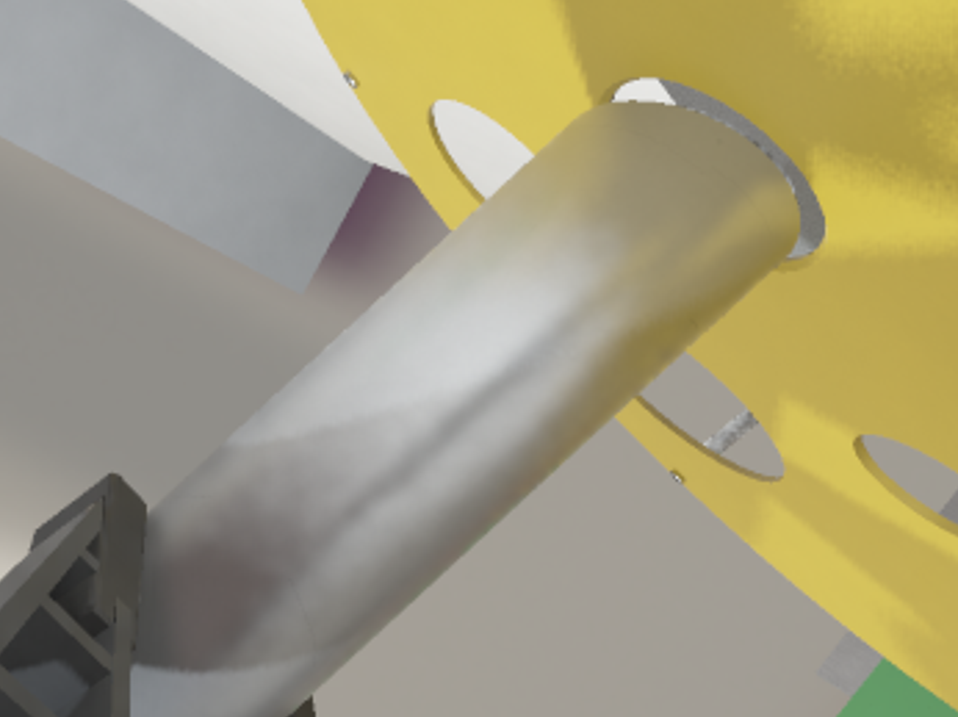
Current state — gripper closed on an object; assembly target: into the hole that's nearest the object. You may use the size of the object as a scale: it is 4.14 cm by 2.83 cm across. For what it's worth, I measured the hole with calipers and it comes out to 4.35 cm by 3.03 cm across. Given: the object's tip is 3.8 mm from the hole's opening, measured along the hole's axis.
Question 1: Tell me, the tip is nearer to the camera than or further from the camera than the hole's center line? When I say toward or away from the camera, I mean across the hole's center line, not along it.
nearer

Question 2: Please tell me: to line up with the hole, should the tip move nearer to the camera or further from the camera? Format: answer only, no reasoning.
further
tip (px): (671, 188)
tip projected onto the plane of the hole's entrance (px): (695, 166)
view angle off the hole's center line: 70.7°

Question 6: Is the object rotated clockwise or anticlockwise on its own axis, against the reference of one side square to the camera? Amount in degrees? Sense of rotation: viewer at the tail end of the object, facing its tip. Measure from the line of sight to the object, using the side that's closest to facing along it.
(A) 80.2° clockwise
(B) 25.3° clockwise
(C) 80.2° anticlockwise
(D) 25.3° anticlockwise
B

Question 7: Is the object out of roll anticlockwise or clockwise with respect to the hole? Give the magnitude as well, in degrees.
clockwise, 6.8°

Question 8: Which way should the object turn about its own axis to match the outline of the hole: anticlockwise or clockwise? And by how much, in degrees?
anticlockwise, 6.8°

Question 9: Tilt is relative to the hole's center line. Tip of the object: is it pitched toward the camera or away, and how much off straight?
Away, 11.2°

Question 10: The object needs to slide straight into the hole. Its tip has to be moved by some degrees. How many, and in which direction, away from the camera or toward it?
11.2 degrees, toward the camera.
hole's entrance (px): (699, 177)
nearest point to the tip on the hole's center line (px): (675, 199)
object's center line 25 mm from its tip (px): (527, 320)
